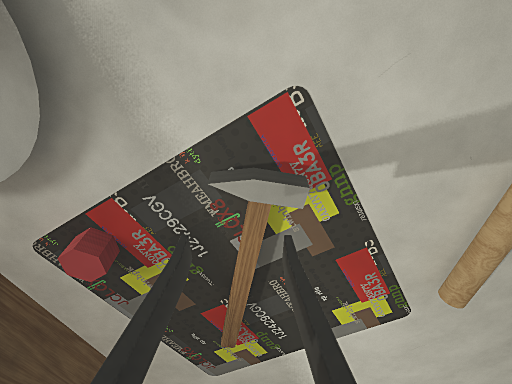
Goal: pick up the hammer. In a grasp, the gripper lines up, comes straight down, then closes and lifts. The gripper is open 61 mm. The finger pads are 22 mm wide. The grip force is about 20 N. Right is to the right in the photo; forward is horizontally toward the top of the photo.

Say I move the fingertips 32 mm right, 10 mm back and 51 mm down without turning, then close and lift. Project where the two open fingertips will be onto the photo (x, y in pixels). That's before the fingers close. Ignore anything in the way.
[241, 213] and [314, 214]

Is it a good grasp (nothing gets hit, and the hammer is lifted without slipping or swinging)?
No.

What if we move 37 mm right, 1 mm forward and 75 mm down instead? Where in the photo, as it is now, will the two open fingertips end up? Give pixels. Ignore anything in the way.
[248, 187] and [316, 187]

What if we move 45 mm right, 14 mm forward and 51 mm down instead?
[258, 189] and [335, 189]
